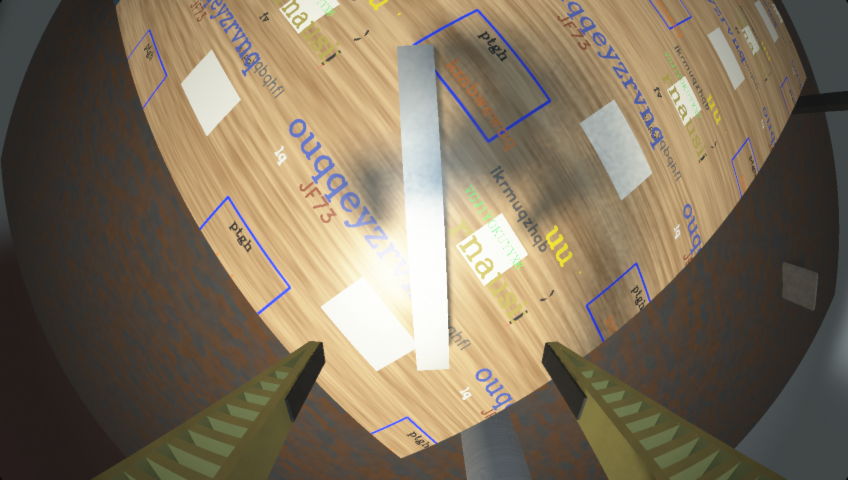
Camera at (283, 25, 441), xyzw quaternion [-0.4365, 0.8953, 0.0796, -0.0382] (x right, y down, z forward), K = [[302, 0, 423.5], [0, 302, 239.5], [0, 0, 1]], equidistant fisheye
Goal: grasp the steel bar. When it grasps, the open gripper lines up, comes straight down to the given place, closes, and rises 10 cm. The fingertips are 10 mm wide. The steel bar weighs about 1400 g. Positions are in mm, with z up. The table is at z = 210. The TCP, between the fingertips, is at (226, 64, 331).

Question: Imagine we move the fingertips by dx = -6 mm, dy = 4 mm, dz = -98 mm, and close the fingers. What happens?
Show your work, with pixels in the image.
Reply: Open fingertips: (365, 292) and (495, 293)
Their height above the table: 23 mm
Way in: clear.
The fingers overlap it by 6 mm from their tips.
Width at the pads: 26 mm
Once gripped, the pads press on it about 5° from head-on.
Weight: about 1400 g
Center of mass: (424, 212), 58 mm horizontally from the middle of where it's gripped
That's more twist than the pads can resist.
Answer: It swings in the fingers, since they grip too far from its center of mass.
